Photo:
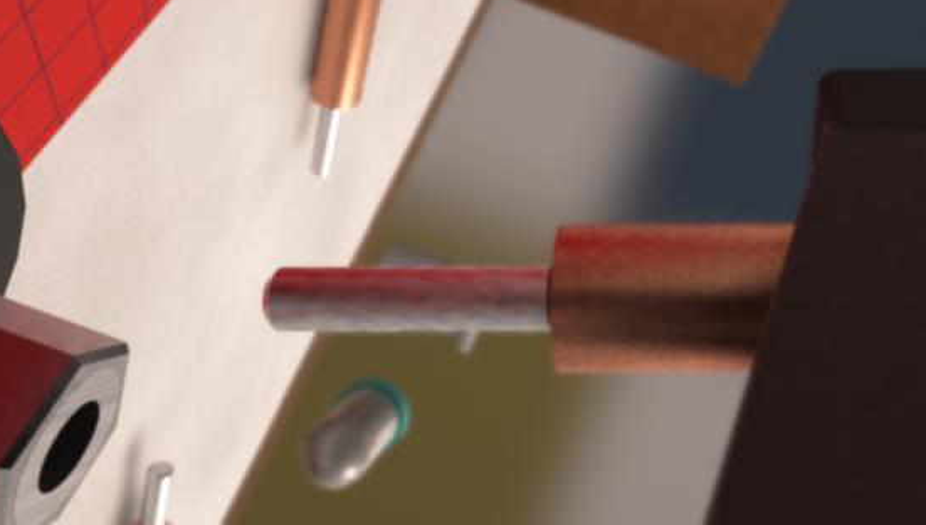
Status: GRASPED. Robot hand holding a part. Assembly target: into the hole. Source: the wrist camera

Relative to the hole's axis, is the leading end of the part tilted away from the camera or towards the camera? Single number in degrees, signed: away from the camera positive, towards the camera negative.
10

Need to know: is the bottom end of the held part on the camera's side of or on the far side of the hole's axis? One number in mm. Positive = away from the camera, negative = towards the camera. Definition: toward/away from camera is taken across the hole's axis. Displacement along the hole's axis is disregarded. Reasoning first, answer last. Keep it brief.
Leading end at [271, 299], hole at [69, 446]
Gap along the axis ≈ 1.8 mm
Pushed straight in, it lands at [243, 288]
Its miss has a component of 81.4 px away from the camera
Scale that way ≈ 5.85 px/mm
Offset = 81.4 / 5.85 = 13.9 mm
Answer: 13.9

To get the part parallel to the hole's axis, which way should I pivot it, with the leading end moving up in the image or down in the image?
up

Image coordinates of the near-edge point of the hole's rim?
[49, 444]

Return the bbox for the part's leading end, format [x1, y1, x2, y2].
[262, 276, 279, 321]

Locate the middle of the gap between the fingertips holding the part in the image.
[874, 220]

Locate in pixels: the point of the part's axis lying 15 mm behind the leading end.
[512, 297]

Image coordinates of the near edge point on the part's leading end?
[262, 295]

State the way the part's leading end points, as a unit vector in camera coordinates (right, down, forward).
[-1.00, 0.00, -0.01]

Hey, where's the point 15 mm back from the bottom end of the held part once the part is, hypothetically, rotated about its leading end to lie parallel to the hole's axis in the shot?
[497, 382]
